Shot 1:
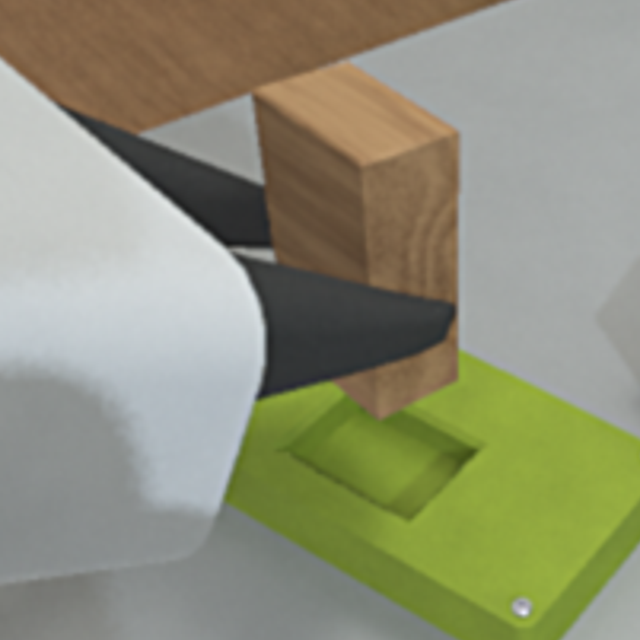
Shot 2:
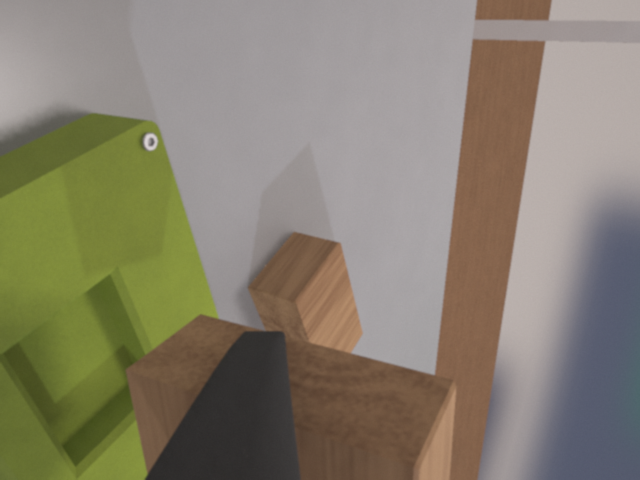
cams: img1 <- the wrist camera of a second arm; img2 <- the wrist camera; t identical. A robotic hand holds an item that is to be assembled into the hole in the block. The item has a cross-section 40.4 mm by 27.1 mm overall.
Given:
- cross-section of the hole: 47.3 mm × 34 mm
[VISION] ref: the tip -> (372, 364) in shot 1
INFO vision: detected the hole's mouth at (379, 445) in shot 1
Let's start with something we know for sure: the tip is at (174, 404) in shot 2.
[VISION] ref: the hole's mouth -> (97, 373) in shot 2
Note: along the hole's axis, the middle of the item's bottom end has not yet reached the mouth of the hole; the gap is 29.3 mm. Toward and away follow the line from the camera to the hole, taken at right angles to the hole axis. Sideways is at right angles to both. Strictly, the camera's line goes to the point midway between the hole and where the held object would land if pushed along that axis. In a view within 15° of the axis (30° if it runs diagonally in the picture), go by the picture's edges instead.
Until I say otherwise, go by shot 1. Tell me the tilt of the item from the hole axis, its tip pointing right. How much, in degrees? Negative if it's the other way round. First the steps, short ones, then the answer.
Tip at (372, 364)
50 mm back along its center line: (360, 193)
If it were straight, that would be at (346, 202)
The difference has a component of 15.0 px right
At about 4.26 px/mm, that's 15.0 / 4.26 = 3.5 mm
Its back end leans asin(3.5 / 50) = 4° that way, so its tip points left
Final answer: -4

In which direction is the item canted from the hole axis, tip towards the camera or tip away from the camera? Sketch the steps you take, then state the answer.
If it were straight, the item would be seen about 49° from end-on
It's seen about 53° from end-on
Its back end leans 53 - 49 = 4° away from the camera, so its tip points towards the camera
Final answer: towards

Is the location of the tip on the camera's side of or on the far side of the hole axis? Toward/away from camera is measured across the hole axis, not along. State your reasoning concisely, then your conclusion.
Shot 1: tip at (372, 364), hole at (379, 445)
Shot 2: tip at (174, 404), hole at (97, 373)
Let g be the gap along the axis, d the offset away from shot 1's camera, and s the offset to the right in shot 1
s ≈ 1.5 mm
In shot 1 it looks 21.7 mm out along the axis: 0.7 g + 0.71 d = 21.7
In shot 2 it looks 21.1 mm out along the axis: 0.7 g - 0.26 d + 0.67 s = 21.1
Solving: g = 29.3 mm, d = 1.7 mm
Final answer: far side

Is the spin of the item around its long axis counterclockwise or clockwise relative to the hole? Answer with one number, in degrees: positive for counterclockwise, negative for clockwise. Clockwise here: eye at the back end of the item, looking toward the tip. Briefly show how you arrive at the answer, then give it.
Across its tip, its midline runs from (334, 382) to (408, 347)
Matched to the hole, that would run from (341, 387) to (402, 343)
So it's rolled about 12° clockwise
Final answer: -12
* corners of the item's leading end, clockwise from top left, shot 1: (291, 347), (366, 314), (453, 382), (379, 420)
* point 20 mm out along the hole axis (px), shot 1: (371, 394)
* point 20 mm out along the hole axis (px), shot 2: (144, 398)
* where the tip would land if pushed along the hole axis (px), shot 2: (102, 368)
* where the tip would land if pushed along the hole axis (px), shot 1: (384, 440)
